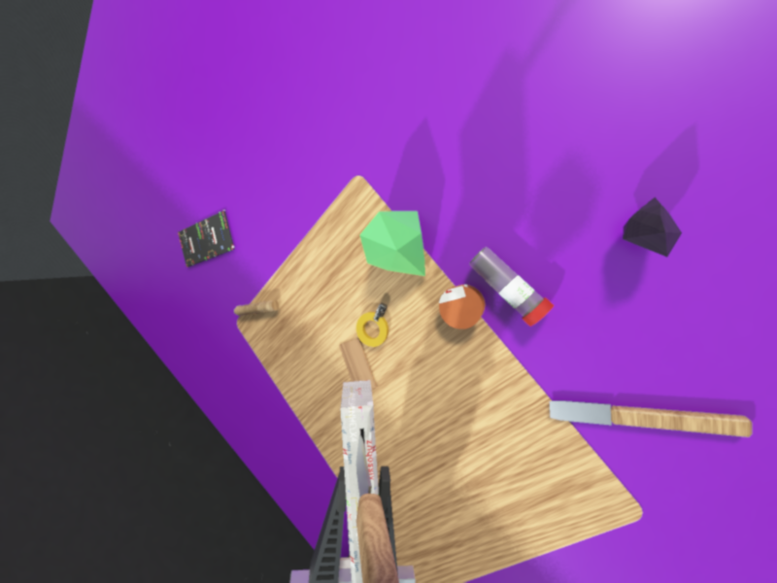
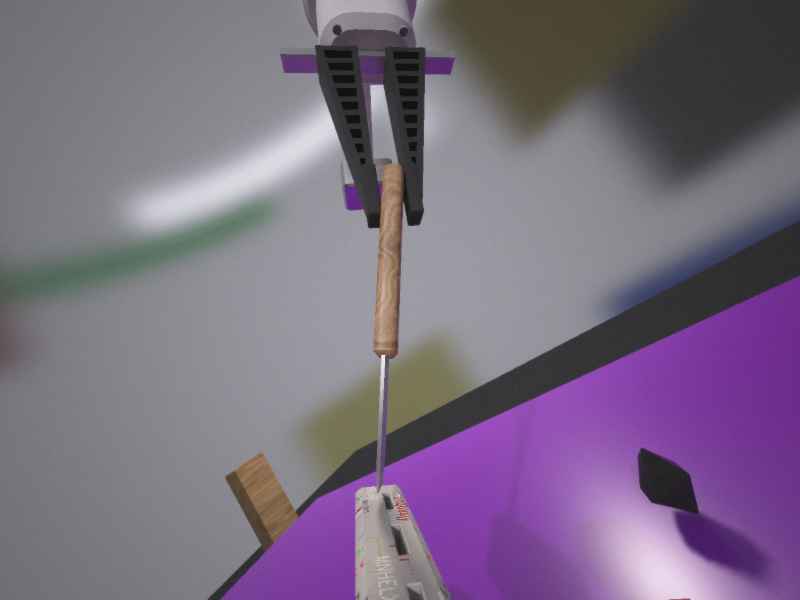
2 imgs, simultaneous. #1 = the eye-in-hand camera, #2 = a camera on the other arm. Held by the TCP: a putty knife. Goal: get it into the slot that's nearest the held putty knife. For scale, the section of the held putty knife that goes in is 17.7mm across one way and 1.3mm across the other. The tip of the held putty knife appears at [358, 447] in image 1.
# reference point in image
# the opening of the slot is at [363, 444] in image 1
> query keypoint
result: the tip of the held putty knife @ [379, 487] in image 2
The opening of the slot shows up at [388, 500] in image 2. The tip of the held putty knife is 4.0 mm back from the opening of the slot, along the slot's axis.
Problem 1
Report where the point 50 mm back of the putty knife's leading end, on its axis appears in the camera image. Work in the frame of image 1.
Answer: [369, 514]

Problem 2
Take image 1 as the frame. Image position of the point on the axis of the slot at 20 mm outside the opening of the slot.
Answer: [363, 465]

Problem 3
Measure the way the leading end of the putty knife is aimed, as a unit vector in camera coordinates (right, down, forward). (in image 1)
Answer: [-0.18, -0.06, 0.98]

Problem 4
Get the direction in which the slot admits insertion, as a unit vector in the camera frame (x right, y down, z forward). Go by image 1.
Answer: [-0.09, -0.07, 0.99]

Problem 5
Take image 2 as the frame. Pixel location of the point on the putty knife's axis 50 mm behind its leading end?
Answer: [386, 347]

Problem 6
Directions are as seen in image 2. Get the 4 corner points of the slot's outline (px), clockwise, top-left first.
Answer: [382, 492], [389, 492], [394, 508], [387, 509]

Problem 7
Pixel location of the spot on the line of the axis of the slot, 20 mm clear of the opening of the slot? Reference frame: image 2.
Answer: [385, 439]

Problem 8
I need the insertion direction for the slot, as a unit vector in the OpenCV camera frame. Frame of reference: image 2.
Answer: [0.05, 0.96, -0.26]

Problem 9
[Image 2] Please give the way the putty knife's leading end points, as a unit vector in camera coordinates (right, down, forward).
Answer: [-0.03, 0.96, -0.27]

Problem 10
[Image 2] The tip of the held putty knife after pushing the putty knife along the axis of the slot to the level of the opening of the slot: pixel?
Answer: [380, 500]

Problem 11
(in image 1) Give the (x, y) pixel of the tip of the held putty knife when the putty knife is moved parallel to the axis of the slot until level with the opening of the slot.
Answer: [358, 444]

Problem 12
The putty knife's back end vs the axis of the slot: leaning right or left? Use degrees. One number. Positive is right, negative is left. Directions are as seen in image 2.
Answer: 5

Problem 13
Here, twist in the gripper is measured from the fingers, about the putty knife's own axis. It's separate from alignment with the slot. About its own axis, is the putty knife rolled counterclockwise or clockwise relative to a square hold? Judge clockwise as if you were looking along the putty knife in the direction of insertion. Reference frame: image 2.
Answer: Clockwise

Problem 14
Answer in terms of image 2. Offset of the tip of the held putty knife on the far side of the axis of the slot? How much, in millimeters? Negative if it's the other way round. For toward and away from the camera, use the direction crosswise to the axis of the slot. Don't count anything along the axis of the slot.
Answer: 1

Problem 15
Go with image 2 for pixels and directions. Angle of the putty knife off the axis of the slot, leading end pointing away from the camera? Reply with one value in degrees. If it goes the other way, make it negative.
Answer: 0

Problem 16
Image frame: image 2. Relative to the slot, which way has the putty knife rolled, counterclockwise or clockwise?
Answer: Clockwise

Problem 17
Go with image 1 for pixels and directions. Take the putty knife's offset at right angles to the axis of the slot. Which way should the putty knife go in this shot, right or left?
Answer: It should go right.
